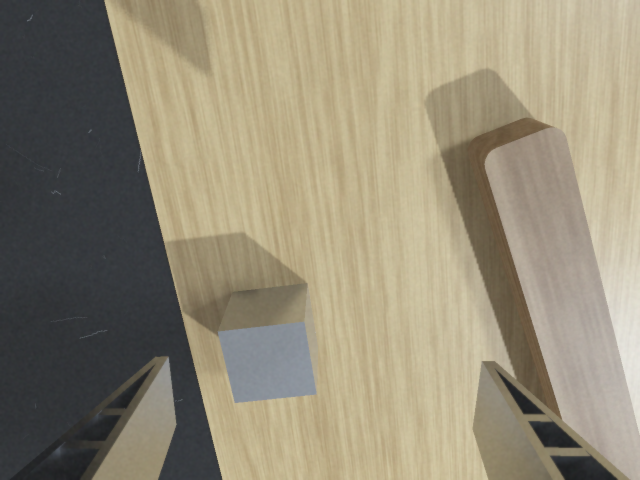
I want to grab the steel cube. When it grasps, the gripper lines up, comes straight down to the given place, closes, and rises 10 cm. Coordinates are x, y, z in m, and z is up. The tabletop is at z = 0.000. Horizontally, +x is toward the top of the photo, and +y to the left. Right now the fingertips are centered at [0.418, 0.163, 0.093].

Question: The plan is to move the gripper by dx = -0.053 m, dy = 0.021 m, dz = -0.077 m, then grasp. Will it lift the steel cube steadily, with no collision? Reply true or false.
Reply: true

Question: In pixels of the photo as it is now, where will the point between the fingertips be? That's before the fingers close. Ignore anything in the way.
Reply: [271, 380]

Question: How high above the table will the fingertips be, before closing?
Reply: 0.016 m

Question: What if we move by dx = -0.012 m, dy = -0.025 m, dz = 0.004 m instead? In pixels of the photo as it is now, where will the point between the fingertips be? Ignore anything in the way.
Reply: [439, 452]

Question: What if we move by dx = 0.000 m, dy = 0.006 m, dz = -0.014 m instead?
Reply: [299, 357]

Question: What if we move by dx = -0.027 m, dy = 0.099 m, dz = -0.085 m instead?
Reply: [72, 309]

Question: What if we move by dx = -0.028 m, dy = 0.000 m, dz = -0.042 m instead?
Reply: [324, 383]

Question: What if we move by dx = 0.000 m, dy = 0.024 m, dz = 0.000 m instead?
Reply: [211, 392]

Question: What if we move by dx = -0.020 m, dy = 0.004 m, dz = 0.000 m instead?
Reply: [306, 466]

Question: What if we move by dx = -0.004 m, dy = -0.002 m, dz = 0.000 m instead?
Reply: [331, 407]
